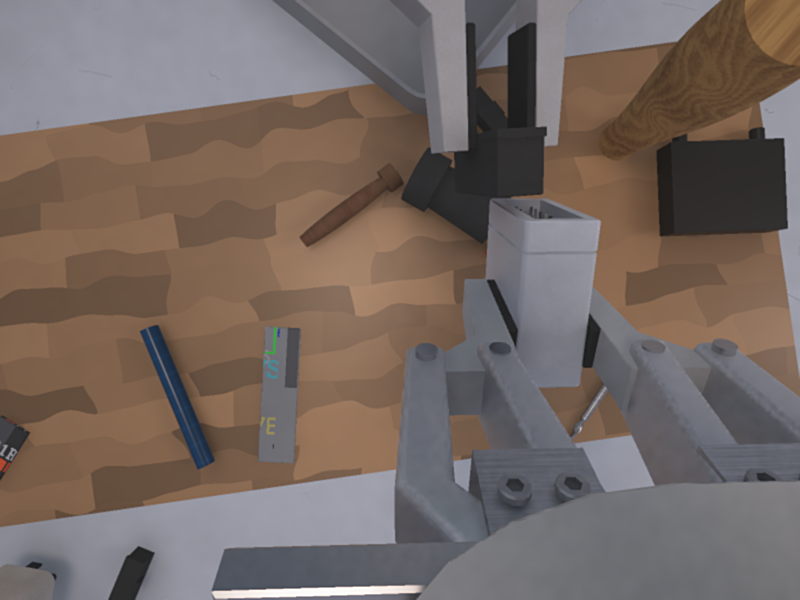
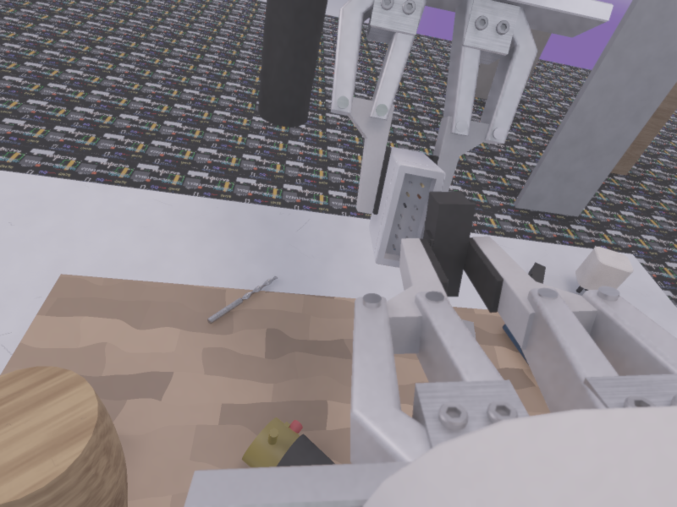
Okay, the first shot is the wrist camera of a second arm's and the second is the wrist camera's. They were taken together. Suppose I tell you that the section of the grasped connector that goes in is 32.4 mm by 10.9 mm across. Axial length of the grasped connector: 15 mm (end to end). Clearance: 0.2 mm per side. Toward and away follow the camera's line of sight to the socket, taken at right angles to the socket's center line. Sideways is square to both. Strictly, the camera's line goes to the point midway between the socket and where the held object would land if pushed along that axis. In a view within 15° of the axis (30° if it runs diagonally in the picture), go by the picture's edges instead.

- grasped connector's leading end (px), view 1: [494, 193]
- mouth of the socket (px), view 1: [537, 207]
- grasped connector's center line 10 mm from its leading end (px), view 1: [493, 152]
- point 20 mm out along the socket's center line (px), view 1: [545, 124]
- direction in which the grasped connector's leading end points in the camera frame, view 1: [0.06, 0.96, 0.26]
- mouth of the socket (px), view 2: [409, 220]
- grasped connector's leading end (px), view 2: [438, 234]
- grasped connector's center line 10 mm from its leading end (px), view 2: [445, 247]
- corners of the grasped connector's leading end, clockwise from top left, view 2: [429, 191], [460, 191], [446, 274], [418, 273]
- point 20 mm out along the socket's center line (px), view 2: [418, 239]
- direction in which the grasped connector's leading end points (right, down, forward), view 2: [-0.03, -0.46, 0.89]
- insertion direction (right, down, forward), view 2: [0.01, -0.39, 0.92]
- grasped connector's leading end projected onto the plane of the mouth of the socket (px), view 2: [436, 231]
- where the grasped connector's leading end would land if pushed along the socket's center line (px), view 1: [493, 206]
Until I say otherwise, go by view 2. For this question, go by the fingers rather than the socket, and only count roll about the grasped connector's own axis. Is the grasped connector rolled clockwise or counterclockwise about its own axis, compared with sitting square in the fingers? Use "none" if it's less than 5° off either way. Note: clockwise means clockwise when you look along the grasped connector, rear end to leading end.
none
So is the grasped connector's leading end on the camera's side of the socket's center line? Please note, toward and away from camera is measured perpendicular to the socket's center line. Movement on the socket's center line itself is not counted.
no
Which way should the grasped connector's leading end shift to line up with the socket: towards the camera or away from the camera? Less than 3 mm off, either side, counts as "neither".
towards
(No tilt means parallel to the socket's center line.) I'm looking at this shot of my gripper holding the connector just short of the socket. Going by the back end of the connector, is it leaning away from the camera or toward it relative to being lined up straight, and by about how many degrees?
Away from the camera, 5.1°
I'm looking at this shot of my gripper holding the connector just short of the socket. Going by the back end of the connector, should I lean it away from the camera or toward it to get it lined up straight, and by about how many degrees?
Toward the camera, 5.1°
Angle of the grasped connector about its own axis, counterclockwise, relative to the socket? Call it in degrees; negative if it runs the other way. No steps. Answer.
9.0
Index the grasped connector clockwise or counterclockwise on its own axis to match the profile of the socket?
clockwise
